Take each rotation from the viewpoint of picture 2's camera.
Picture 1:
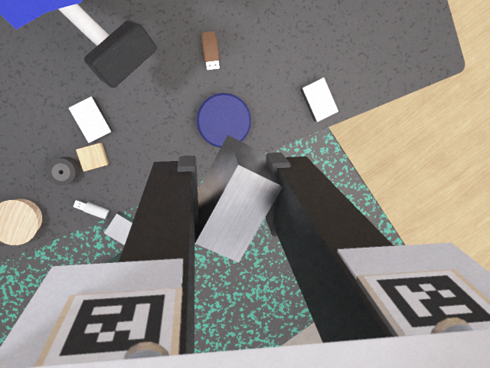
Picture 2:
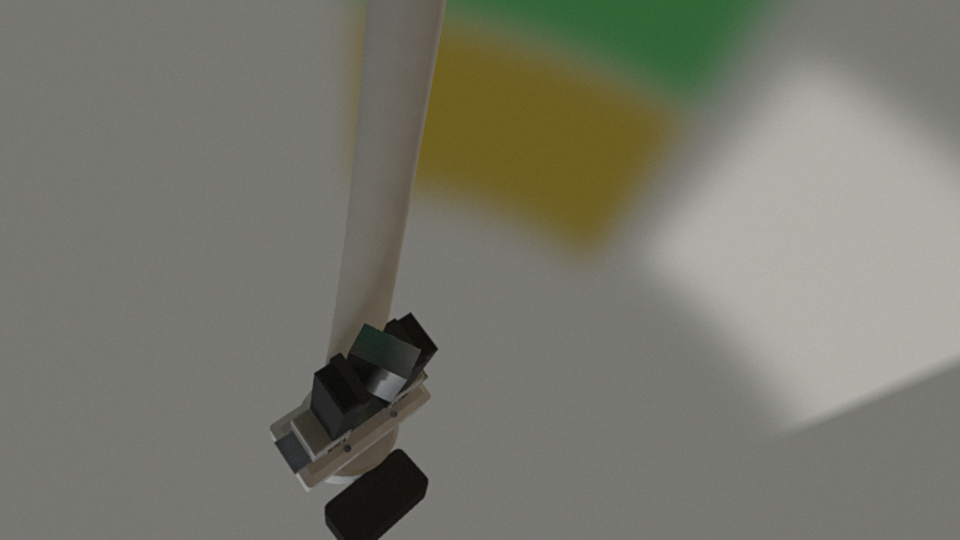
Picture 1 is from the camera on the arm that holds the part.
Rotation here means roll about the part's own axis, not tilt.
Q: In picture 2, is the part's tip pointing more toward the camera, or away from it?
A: Toward
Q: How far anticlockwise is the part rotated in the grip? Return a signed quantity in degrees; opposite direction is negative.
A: 29
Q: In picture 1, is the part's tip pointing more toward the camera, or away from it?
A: Away
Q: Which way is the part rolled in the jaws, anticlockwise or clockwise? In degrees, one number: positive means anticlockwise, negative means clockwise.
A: 29
